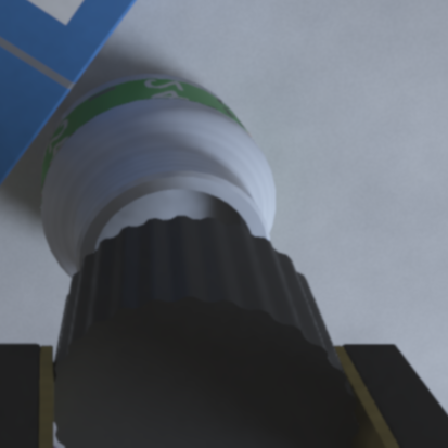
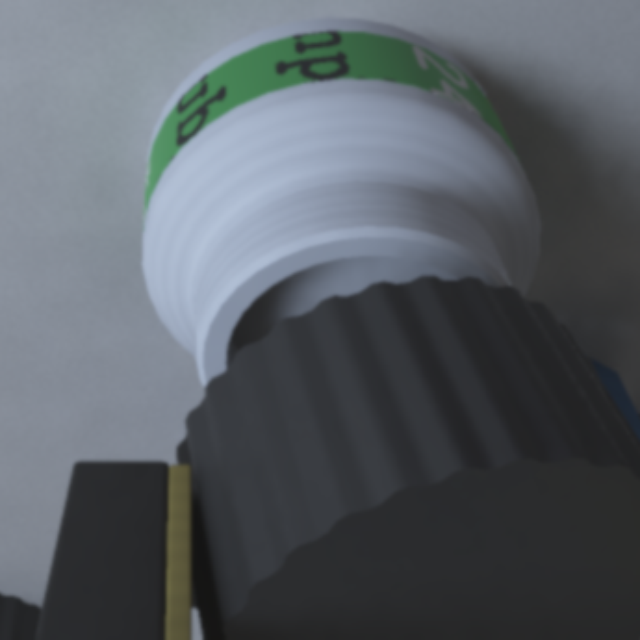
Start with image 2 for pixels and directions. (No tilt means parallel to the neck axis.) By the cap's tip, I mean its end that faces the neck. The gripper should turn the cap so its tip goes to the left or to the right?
So the tip goes to the right.
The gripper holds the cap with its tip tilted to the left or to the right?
The tip is tilted to the left.
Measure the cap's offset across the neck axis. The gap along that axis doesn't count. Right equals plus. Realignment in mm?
-0.8 mm
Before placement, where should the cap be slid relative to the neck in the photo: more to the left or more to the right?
It should be slid more to the left.
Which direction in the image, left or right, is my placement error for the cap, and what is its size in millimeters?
Right, 0.8 mm
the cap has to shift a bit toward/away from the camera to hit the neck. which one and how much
away, 3.7 mm
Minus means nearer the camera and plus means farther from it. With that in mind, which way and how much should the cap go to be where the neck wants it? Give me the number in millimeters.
+3.7 mm
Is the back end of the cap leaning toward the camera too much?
No
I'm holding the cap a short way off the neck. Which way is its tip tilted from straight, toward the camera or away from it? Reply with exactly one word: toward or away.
toward
